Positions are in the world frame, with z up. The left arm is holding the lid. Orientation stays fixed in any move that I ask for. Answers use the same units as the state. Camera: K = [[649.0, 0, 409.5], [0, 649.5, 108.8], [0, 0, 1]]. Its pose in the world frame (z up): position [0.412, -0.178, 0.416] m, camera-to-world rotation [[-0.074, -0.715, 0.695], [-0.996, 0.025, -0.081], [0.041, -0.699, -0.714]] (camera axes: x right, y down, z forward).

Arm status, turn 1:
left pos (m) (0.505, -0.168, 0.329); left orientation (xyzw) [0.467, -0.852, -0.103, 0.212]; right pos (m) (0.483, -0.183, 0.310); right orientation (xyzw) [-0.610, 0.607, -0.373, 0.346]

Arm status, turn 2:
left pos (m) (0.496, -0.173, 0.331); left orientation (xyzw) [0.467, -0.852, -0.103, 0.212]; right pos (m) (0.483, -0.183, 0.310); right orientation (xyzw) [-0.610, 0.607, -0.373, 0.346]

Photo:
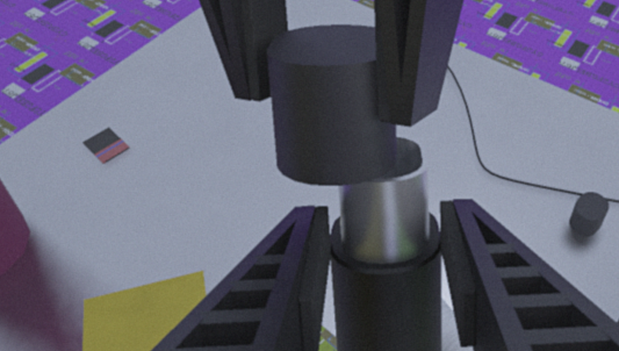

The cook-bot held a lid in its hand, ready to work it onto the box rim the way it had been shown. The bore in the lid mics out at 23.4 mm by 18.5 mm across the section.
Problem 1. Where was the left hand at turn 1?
(0.505, -0.168, 0.329)

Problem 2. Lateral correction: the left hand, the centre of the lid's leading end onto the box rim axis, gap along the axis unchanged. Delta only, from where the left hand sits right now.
(-0.001, -0.008, 0.001)
